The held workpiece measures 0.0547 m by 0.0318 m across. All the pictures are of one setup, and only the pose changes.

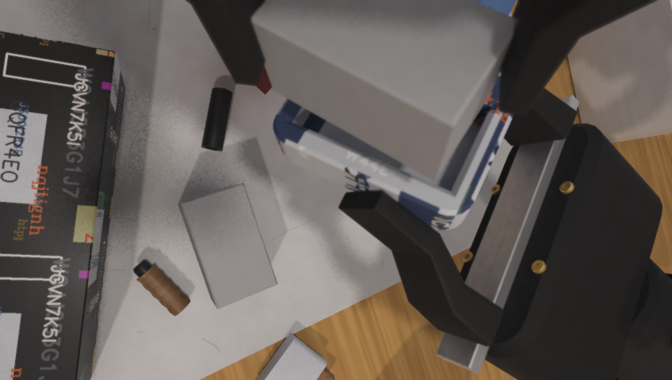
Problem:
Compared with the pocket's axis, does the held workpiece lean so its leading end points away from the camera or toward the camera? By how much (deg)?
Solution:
Away, 1 deg
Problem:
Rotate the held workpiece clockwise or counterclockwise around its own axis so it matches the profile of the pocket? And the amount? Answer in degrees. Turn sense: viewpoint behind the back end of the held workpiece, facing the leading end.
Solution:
Counterclockwise, 6 deg
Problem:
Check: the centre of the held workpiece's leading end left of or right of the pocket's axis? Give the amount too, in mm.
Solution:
Left, 3.6 mm
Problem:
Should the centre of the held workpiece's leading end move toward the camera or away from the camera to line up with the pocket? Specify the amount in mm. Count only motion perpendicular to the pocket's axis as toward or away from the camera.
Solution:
Away, 2.9 mm
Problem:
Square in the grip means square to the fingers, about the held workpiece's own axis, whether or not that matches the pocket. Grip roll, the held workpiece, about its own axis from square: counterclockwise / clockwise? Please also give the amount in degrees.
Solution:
Clockwise, 24 deg

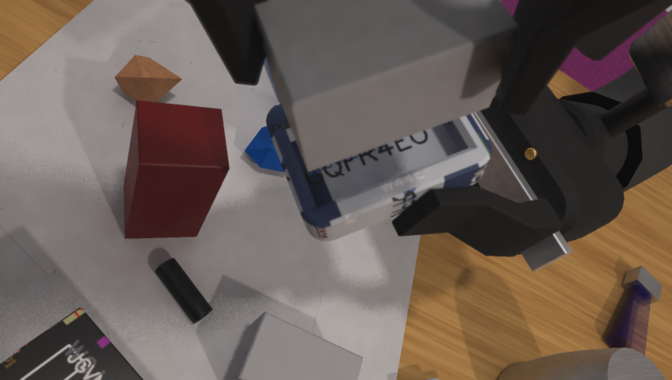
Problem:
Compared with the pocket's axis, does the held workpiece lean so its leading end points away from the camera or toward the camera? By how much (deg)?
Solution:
0 deg
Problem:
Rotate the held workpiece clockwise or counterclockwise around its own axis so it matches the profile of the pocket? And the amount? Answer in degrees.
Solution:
Counterclockwise, 1 deg
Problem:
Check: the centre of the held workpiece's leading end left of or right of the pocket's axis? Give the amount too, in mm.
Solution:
Right, 1.3 mm
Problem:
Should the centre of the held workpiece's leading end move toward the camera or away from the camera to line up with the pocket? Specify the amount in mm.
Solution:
Away, 3.0 mm
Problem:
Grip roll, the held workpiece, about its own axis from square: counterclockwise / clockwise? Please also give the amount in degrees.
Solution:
Counterclockwise, 31 deg

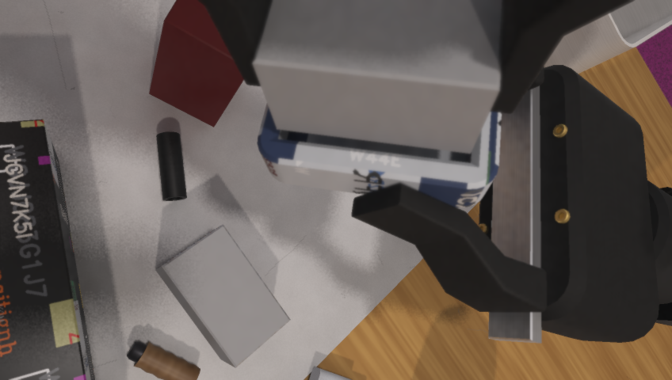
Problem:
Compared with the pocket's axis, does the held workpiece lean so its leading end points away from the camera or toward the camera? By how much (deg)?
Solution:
0 deg
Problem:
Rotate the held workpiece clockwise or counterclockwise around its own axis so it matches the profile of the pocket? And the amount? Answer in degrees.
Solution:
0 deg
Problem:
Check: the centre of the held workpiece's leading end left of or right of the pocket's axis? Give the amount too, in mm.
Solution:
Left, 0.3 mm
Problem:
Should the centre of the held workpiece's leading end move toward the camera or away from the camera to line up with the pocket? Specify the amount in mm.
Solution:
0.0 mm
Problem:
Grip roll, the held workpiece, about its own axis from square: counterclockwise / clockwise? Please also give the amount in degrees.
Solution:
0 deg

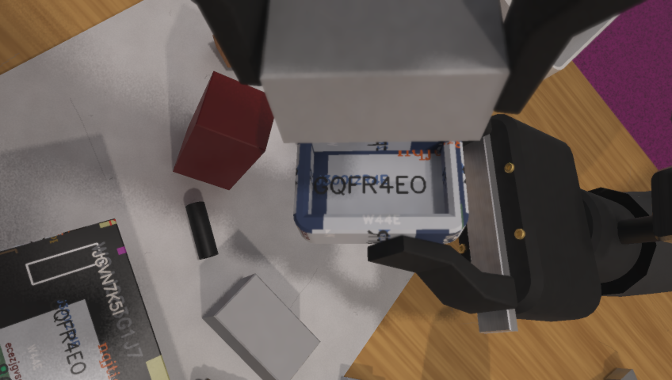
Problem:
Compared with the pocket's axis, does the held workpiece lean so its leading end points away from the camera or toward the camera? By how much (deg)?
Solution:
0 deg
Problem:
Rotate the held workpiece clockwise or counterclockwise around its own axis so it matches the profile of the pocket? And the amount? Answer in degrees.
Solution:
0 deg
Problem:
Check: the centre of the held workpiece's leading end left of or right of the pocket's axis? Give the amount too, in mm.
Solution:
0.0 mm
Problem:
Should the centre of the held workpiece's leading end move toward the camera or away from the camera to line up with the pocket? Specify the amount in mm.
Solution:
Away, 0.5 mm
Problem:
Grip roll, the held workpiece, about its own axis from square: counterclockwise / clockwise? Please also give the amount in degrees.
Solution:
Counterclockwise, 9 deg
